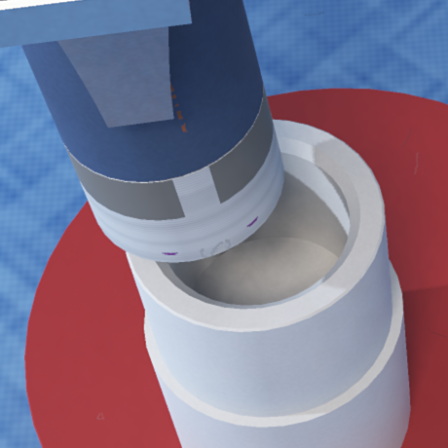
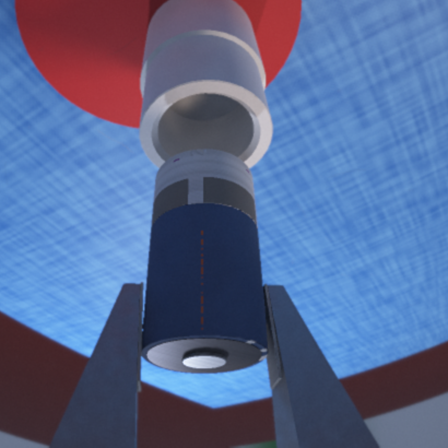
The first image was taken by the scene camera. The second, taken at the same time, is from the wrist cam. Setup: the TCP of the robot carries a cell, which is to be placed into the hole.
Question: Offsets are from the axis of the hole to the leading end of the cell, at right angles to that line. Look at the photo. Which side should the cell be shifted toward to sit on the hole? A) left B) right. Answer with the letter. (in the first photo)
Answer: B
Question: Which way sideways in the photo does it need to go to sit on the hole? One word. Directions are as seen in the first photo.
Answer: right
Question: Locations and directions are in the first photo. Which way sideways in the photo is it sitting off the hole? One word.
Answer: left
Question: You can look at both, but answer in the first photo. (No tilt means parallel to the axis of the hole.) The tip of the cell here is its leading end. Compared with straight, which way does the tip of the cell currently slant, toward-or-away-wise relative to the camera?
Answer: Toward the camera
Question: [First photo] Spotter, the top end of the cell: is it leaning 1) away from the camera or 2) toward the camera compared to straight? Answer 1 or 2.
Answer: 1
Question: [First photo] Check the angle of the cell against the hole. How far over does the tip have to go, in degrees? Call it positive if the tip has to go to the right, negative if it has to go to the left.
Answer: -2.5°
